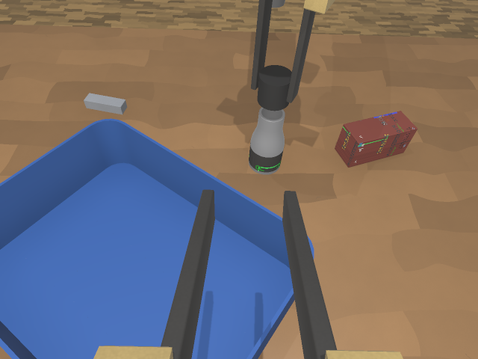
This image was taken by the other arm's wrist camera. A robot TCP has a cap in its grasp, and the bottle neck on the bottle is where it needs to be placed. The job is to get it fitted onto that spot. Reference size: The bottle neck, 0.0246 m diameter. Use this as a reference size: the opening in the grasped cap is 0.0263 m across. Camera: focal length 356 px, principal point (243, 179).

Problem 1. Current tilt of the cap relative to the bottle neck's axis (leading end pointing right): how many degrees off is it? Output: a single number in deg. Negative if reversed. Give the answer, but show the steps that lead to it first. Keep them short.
Leading end at (273, 100)
20 mm back along its center line: (275, 81)
If it were straight, that would be at (276, 81)
The difference has a component of 0.5 px left
At about 1.17 px/mm, that's 0.5 / 1.17 = 0.4 mm
Its back end leans asin(0.4 / 20) = 1° that way, so its leading end points right
Answer: 1
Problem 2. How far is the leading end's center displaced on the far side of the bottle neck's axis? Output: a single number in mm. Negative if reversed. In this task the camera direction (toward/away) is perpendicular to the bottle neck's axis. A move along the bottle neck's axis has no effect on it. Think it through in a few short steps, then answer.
Leading end at (273, 100), bottle neck at (272, 112)
Gap along the axis ≈ 14.5 mm
Pushed straight on, it lands at (271, 112)
Its miss has a component of 0.1 px farther from the camera
Scale that way ≈ 0.7 px/mm
Offset = 0.1 / 0.7 = 0.1 mm
Answer: 0.1
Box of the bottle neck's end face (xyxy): [259, 104, 284, 121]
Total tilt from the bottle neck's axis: 2 degrees
